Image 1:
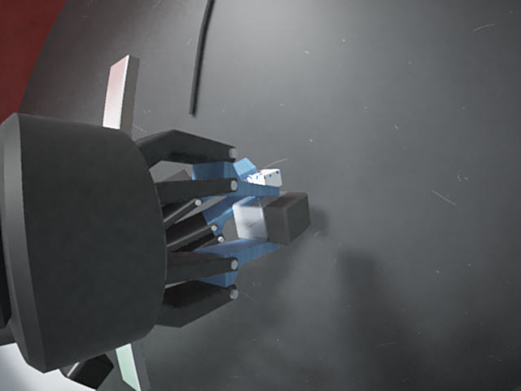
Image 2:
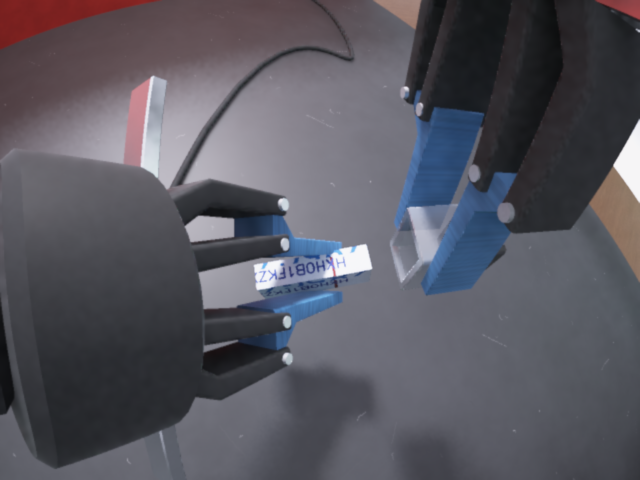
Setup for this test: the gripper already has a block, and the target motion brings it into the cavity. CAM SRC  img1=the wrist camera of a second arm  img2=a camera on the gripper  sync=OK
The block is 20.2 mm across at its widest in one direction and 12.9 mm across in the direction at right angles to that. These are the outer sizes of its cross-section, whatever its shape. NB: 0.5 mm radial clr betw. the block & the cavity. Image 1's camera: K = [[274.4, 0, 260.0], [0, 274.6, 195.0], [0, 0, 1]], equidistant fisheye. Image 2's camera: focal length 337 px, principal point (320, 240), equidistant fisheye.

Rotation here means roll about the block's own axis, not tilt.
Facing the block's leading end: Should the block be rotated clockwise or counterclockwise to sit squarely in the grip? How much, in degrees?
counterclockwise, 24.0°
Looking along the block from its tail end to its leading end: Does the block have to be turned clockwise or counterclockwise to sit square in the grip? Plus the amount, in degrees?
clockwise, 24.0°
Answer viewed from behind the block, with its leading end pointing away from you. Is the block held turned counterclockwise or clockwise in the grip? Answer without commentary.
counterclockwise
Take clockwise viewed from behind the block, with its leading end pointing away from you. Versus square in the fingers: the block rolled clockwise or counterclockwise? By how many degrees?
counterclockwise, 24.0°
